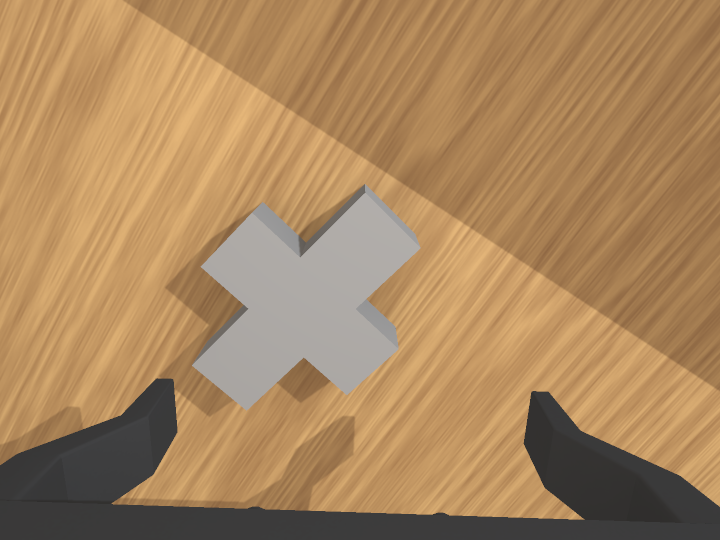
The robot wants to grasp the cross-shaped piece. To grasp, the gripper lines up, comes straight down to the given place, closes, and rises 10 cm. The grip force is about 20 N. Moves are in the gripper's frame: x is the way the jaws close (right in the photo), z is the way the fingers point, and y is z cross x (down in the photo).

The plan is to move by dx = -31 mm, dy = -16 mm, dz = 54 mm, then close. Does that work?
Yes

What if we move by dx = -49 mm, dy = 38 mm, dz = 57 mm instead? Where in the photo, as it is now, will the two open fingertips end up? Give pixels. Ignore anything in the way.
(110, 407) and (360, 415)

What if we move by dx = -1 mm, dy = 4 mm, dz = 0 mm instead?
(171, 418) and (520, 430)

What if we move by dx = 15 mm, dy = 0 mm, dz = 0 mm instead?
(226, 408) and (577, 420)

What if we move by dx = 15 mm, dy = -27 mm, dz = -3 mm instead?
(220, 329) and (596, 342)
